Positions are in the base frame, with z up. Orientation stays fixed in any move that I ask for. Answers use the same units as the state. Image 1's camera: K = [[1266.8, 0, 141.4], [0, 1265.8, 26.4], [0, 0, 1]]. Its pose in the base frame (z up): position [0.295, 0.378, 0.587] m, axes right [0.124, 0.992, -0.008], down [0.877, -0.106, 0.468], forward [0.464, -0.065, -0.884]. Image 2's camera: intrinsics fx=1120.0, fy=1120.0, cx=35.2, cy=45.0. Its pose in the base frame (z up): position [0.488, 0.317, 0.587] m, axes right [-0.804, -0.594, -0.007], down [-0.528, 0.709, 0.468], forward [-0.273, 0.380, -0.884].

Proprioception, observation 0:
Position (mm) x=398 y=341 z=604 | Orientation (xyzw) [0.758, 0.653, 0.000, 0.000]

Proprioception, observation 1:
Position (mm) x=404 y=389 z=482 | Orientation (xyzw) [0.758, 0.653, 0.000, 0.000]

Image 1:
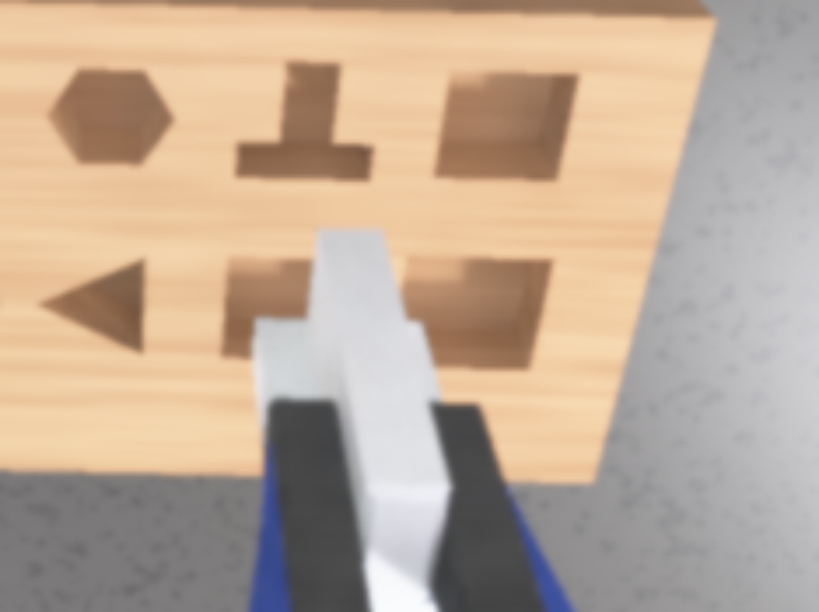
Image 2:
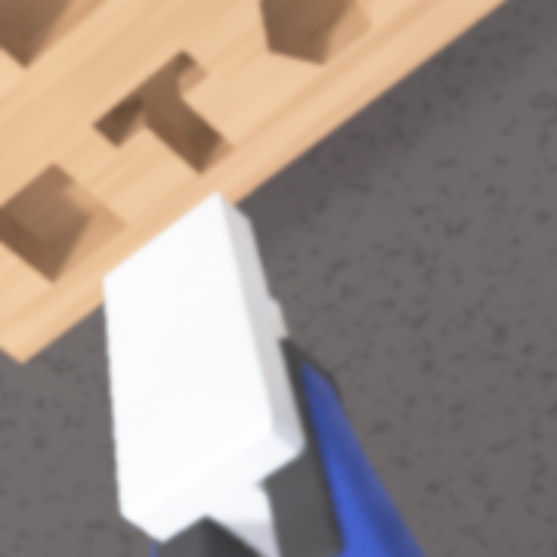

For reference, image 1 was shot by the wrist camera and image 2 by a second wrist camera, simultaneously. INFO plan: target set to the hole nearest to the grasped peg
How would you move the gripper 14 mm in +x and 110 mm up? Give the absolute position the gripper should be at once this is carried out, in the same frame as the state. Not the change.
x=418 y=389 z=592

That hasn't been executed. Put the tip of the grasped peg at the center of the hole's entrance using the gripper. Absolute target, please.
x=404 y=389 z=441

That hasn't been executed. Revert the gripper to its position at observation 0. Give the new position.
x=398 y=341 z=604
